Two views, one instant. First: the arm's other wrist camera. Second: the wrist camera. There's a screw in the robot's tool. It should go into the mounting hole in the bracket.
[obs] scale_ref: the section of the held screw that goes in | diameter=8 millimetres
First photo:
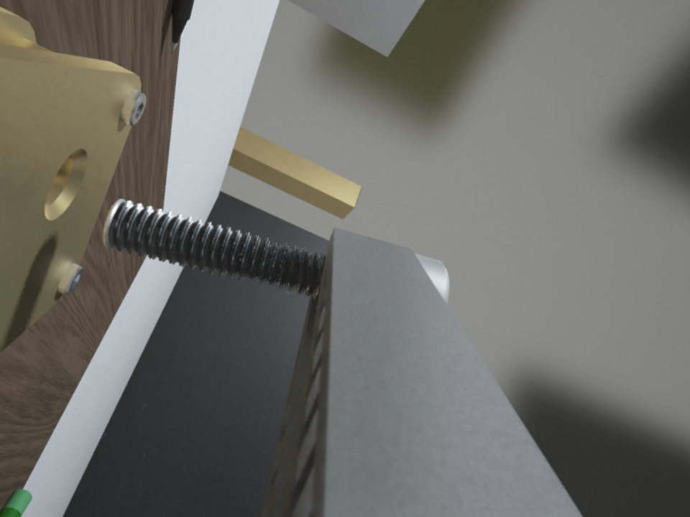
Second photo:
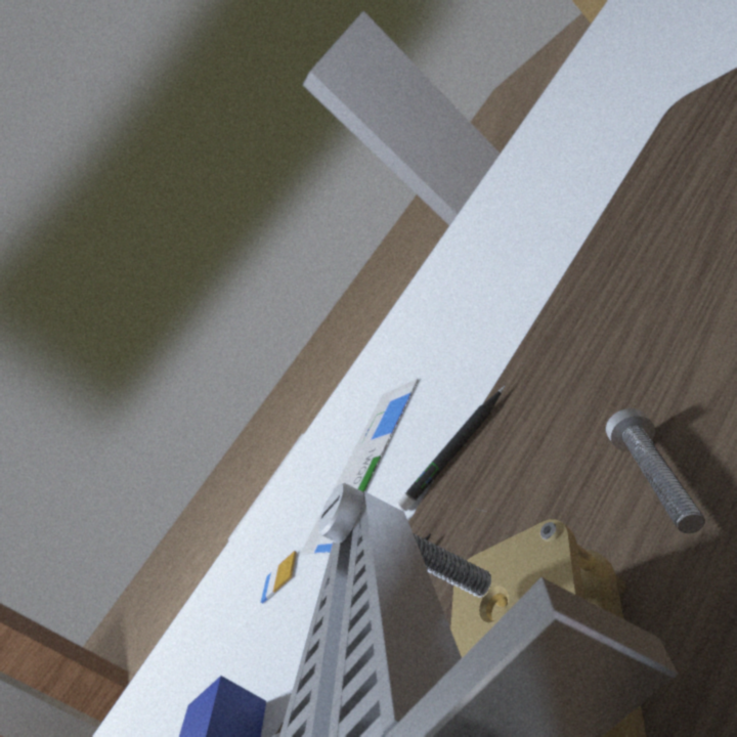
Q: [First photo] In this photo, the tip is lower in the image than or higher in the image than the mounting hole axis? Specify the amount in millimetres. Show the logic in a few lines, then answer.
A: Tip at [113, 223], mounting hole at [67, 184]
Gap along the axis ≈ 7.3 mm
Pushed straight in, it lands at [63, 202]
Its miss has a component of 17.5 px down in the image
Scale that way ≈ 6.95 px/mm
Offset = 17.5 / 6.95 = 2.5 mm
=> 2.5 mm lower

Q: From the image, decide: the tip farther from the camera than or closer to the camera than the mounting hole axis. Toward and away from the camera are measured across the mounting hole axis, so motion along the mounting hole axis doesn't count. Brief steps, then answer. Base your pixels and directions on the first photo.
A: The first photo: tip at [113, 223], mounting hole at [67, 184]
The second photo: tip at [484, 584], mounting hole at [493, 603]
Let g be the gap along the axis, d the offset away from the first photo's camera, and s the offset downward in the first photo
s ≈ 2.5 mm
In the first photo it looks 7.6 mm out along the axis: 0.96 g + 0.29 d = 7.6
In the second photo it looks -2.9 mm across the axis (down is positive): -0.92 d - 0.39 s = -2.9
Solving: g = 7.3 mm, d = 2.1 mm
=> farther

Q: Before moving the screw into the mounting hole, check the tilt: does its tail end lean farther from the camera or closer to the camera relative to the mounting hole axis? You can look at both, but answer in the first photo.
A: closer
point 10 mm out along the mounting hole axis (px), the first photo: [136, 214]
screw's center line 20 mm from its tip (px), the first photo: [244, 257]
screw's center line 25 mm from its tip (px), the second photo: [411, 548]
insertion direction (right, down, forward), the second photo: [0.75, 0.61, 0.27]
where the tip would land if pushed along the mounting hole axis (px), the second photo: [501, 597]

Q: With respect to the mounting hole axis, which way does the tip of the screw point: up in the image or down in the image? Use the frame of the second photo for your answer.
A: up

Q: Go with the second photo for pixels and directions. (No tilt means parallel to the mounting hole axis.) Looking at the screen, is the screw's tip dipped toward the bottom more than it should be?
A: No
